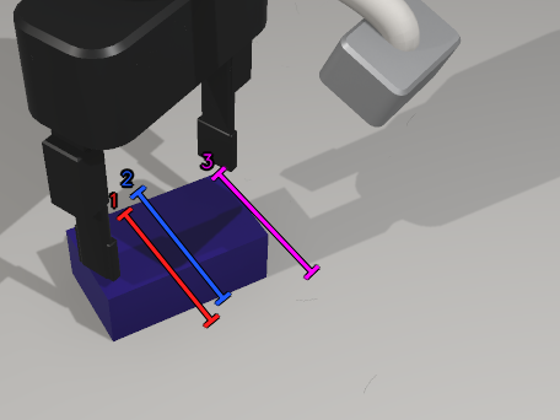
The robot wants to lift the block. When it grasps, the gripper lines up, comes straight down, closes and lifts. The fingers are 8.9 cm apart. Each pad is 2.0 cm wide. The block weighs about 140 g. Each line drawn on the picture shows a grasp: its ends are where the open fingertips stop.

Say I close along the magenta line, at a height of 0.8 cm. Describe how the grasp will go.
The fingers miss it, and close on air.
